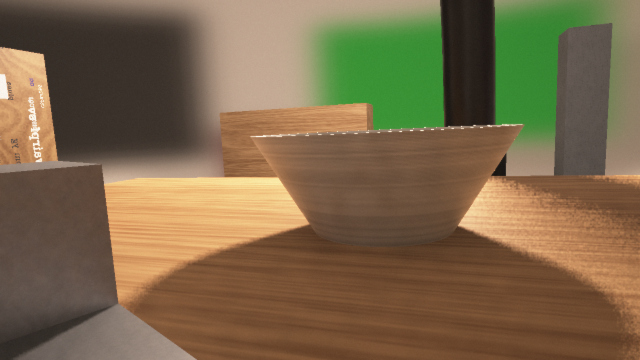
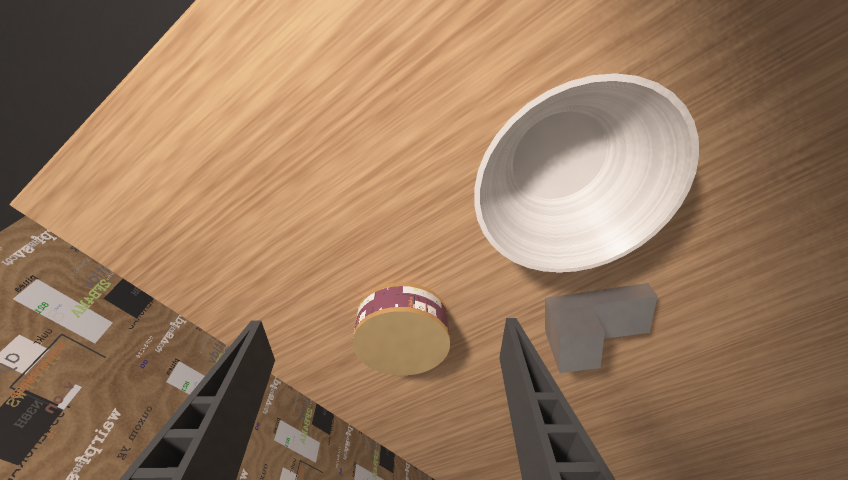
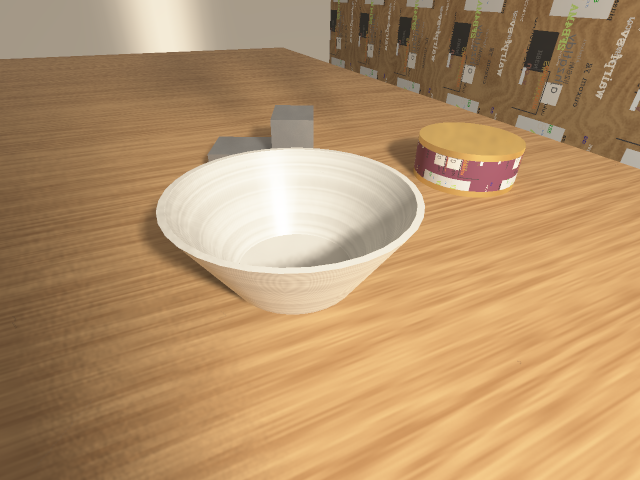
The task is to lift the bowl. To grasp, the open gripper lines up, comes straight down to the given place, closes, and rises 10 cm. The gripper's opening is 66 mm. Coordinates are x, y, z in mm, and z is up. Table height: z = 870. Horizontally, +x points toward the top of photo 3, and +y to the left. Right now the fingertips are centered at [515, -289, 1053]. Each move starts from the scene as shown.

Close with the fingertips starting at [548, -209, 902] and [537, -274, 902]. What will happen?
It swings in the fingers, since they grip too far from its center of mass.

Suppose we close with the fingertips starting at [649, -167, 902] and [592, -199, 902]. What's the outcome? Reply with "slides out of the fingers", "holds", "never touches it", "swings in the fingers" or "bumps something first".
swings in the fingers

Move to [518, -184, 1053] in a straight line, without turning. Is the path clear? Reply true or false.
true
